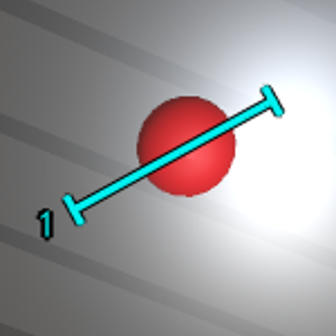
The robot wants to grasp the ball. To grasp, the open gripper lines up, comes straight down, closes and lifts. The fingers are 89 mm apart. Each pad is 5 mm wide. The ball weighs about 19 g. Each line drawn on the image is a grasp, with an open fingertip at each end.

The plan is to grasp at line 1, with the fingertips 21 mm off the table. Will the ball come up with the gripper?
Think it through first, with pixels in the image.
Open fingertips: (73, 210) and (272, 100)
Way in: clear.
The fingers overlap it by 18 mm from their tips.
Width at the pads: 39 mm
Once gripped, the pads press on it about 10° from head-on.
Weight: about 19 g
Center of mass: (186, 147), 0 mm horizontally from the middle of where it's gripped
The pads can hold that.
Answer: Yes
